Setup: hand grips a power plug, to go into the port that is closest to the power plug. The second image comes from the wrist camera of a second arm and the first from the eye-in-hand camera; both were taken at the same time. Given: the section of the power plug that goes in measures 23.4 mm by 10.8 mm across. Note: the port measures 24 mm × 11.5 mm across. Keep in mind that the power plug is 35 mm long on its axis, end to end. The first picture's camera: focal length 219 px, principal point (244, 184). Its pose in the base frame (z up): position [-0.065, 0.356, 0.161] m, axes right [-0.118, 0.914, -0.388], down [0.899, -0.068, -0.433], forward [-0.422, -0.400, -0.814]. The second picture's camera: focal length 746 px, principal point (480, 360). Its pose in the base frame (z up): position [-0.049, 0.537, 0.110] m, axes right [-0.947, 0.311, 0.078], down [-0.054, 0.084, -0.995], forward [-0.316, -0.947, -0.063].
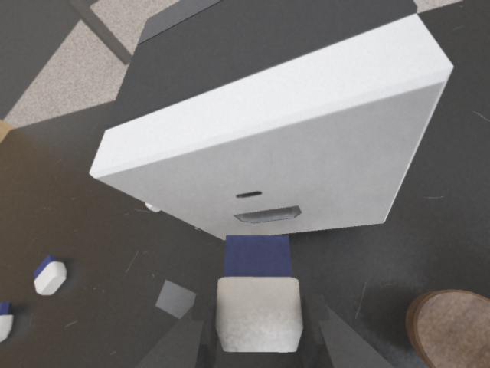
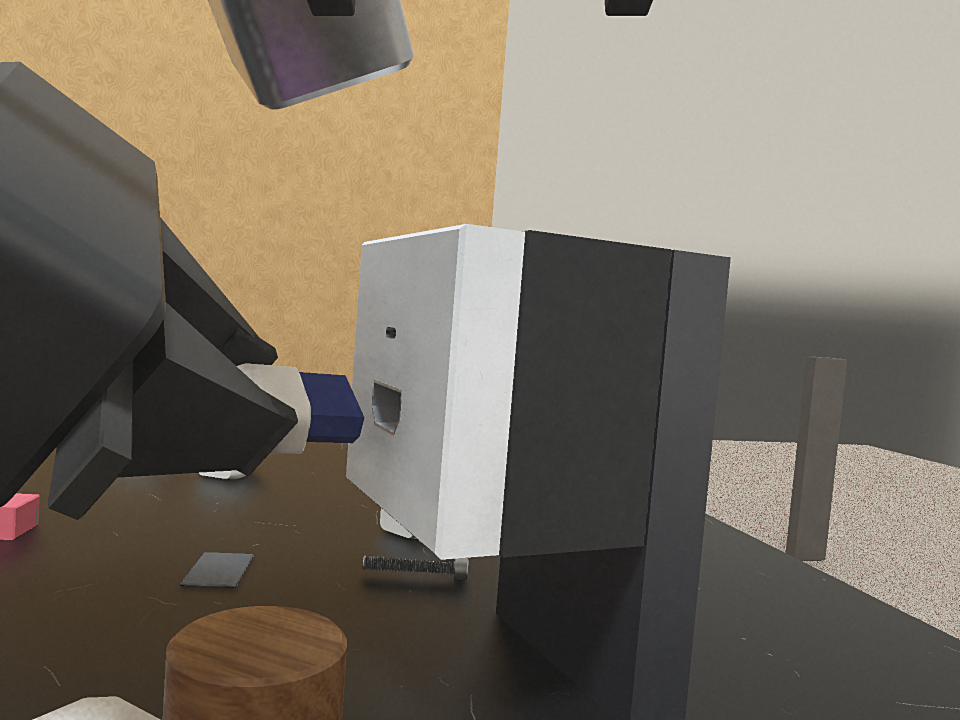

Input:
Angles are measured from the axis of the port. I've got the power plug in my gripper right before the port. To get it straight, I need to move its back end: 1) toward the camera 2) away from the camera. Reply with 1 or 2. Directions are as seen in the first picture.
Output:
2

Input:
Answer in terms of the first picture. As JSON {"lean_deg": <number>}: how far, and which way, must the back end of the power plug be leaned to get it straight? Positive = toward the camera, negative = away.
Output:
{"lean_deg": -2.2}

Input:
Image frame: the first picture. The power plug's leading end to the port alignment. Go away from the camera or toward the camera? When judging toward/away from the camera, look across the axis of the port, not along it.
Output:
toward

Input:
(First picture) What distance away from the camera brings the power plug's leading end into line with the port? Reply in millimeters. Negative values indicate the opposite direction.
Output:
-4

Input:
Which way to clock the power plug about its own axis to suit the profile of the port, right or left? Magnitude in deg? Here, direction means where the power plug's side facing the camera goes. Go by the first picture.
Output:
left, 22.8°

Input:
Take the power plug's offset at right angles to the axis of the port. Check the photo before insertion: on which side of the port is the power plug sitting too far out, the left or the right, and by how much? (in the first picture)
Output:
The left, 5 mm

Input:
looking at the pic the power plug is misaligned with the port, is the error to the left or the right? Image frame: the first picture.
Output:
to the left

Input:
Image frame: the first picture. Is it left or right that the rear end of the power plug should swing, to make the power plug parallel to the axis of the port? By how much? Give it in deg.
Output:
0.0°
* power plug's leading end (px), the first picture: (256, 239)
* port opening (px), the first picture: (268, 215)
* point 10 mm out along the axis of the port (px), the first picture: (270, 241)
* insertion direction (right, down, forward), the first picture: [0.00, -0.88, 0.47]
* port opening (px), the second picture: (385, 407)
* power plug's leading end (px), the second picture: (351, 411)
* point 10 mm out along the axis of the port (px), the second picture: (351, 406)
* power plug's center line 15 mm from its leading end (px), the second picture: (298, 409)
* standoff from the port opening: 8 mm
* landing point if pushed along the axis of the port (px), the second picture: (378, 411)
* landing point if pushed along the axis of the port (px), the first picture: (256, 219)

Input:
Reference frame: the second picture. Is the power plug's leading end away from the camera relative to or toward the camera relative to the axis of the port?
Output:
away
